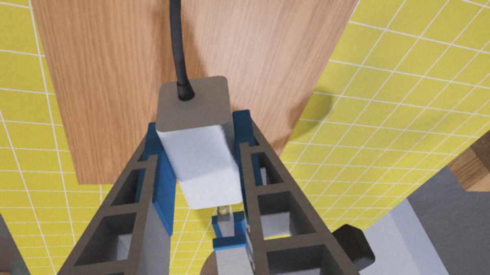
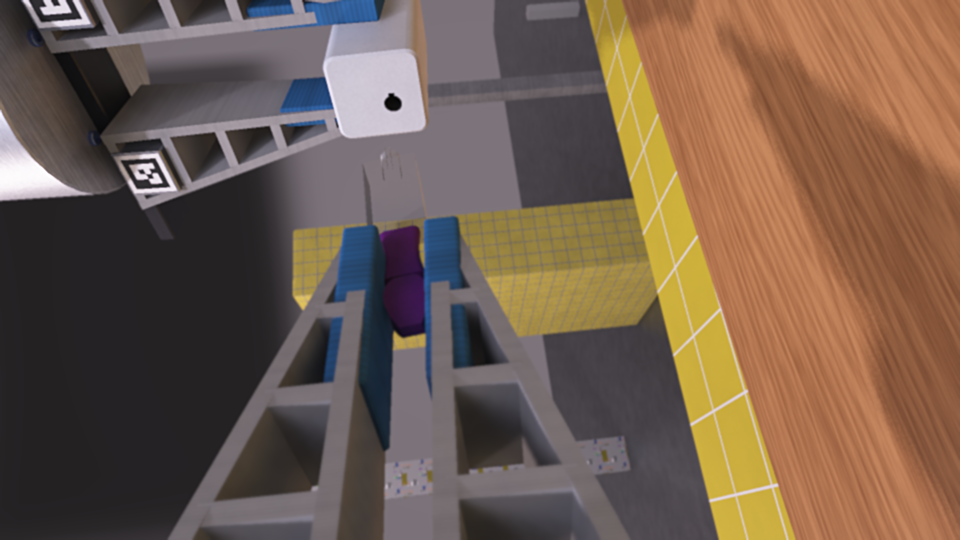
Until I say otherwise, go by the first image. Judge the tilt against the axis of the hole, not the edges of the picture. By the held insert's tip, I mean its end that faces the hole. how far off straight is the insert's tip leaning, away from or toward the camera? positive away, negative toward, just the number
-5.8°

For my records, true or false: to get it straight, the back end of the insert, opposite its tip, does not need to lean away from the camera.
True

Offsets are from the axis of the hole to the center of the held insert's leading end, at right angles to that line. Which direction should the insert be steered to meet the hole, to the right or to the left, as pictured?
It should be steered to the left.

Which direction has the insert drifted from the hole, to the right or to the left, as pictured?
It has drifted to the right.
